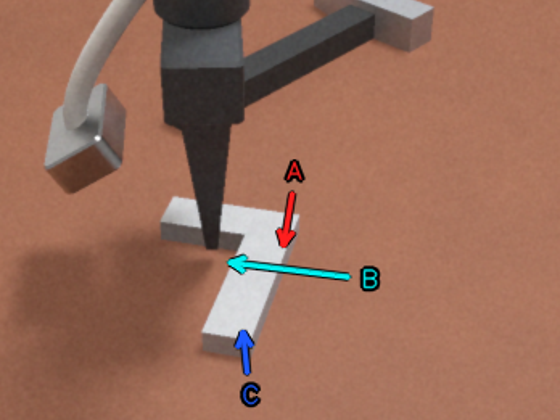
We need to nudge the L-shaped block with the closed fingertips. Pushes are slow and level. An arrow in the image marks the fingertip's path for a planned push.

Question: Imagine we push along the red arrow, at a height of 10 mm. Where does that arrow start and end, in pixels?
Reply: From (292, 193) to (283, 244)

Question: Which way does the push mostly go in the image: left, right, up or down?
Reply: down

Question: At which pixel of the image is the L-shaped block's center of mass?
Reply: (239, 260)

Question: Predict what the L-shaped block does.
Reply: It slides, and turns clockwise by about 15° (seen from above).
